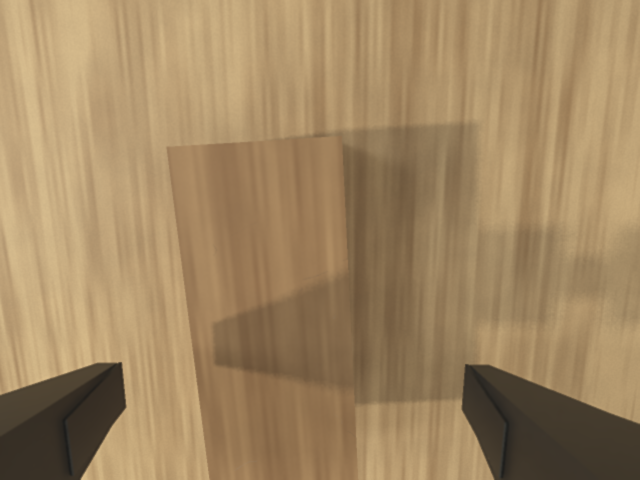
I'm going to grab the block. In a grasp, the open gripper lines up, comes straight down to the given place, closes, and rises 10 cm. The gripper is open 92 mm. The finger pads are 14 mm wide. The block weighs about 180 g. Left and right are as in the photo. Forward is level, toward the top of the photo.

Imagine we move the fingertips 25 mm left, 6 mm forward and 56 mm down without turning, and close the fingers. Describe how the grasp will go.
It's held firmly, and lifts cleanly.

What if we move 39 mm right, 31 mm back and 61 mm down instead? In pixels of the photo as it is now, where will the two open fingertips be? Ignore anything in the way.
(286, 375) and (501, 376)

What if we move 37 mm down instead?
(172, 329) and (429, 330)

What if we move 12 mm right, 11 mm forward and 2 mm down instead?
(168, 342) and (508, 344)

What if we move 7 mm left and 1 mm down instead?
(100, 382) and (434, 383)

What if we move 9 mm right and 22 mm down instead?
(183, 347) and (468, 349)
